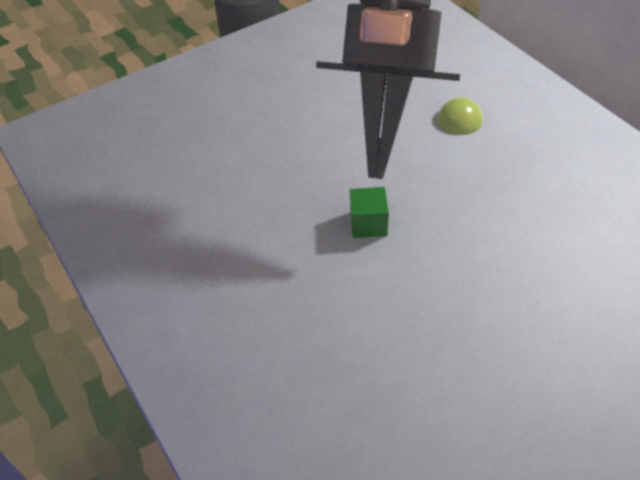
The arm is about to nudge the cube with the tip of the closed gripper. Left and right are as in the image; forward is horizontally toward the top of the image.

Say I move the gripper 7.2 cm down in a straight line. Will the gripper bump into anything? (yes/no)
yes
